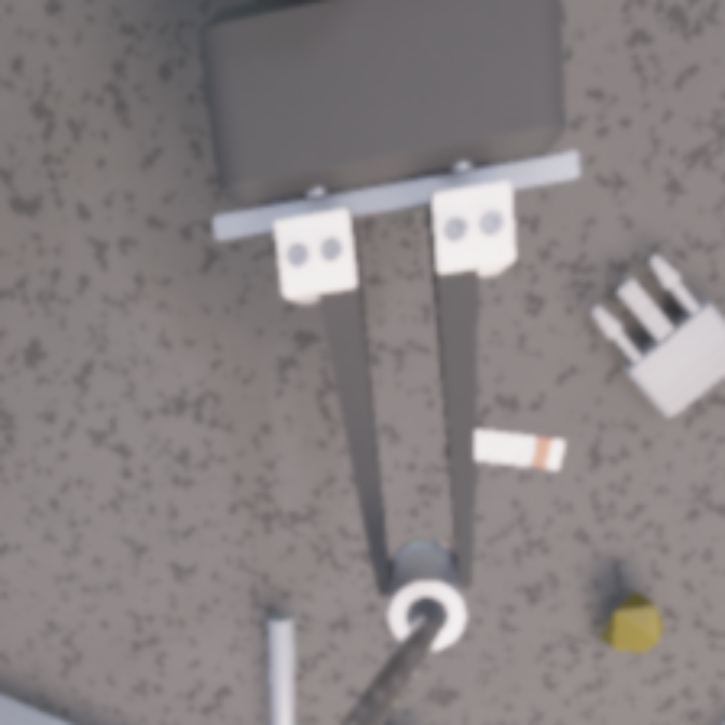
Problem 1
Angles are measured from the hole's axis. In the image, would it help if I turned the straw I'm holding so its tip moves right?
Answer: No
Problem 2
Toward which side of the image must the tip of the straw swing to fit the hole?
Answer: Left
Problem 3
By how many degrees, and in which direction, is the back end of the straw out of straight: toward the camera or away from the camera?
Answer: 2°, away from the camera
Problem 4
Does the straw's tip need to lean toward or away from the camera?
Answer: It needs to lean away from the camera.
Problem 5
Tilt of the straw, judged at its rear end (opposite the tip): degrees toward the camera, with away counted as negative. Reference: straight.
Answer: -2°
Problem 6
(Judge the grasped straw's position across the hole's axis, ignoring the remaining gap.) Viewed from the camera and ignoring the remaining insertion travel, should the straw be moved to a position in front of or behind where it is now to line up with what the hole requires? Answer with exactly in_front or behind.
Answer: behind
